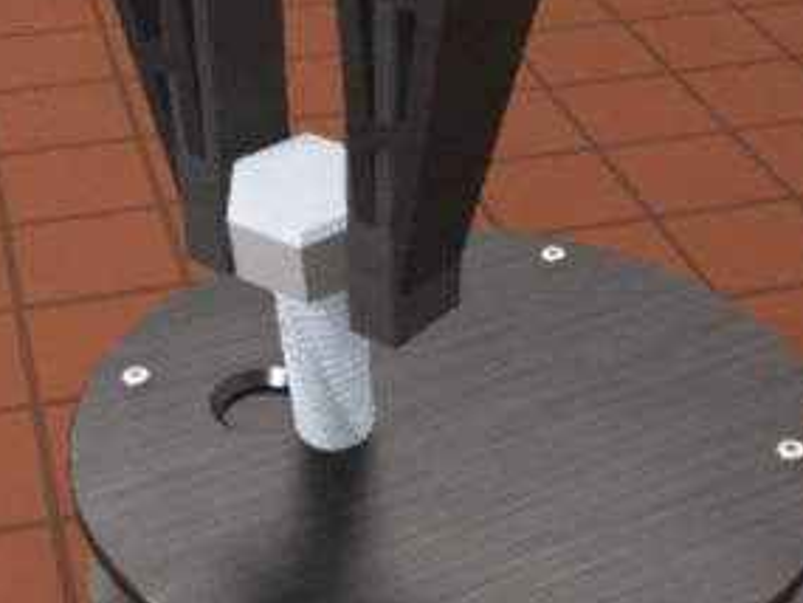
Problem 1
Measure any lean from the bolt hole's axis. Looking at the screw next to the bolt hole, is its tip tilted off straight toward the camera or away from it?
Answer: Its tip is tilted off away from the camera.
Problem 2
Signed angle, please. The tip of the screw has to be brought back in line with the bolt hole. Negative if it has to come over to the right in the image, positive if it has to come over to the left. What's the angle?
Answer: 4°
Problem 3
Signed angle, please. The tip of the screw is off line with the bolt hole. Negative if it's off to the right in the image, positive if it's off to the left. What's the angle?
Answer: -4°
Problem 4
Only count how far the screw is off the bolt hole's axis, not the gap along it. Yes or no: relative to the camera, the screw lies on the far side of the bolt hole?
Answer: No
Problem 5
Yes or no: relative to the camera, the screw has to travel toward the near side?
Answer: No
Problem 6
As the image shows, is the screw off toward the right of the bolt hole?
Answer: Yes
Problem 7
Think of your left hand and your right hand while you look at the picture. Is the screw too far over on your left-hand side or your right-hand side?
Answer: It's too far over on the right-hand side.
